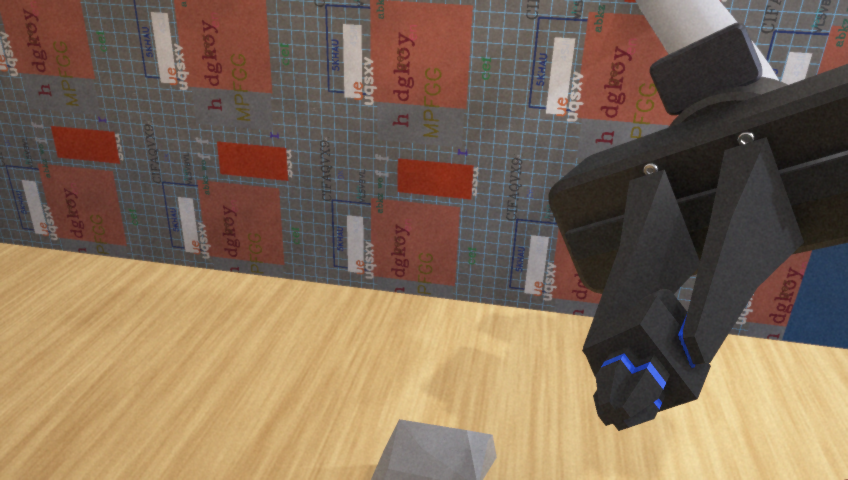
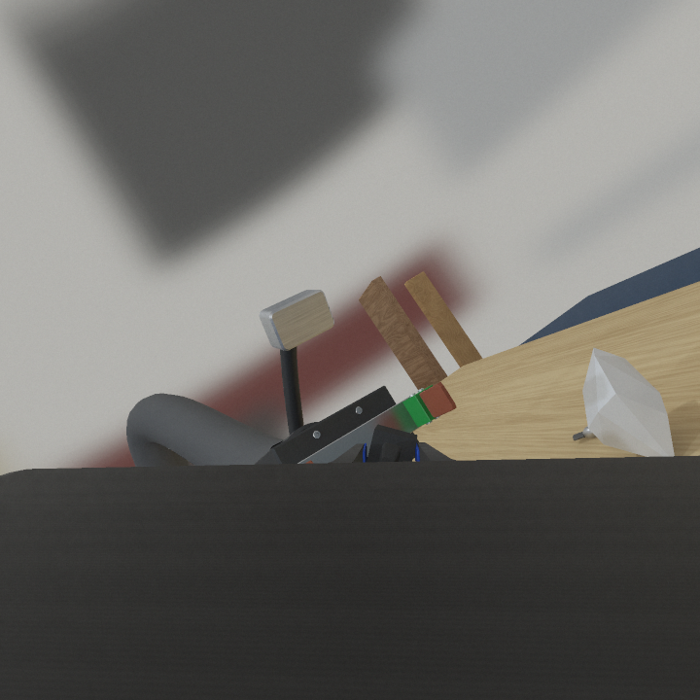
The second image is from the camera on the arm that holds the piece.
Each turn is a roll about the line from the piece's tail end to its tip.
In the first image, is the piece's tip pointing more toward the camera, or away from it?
toward
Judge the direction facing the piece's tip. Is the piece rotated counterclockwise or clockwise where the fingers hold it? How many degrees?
counterclockwise, 16 degrees
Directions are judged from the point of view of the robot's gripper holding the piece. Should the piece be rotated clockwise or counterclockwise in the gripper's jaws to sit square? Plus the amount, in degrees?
counterclockwise, 16 degrees
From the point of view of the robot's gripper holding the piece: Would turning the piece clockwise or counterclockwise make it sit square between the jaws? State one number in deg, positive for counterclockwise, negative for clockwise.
16
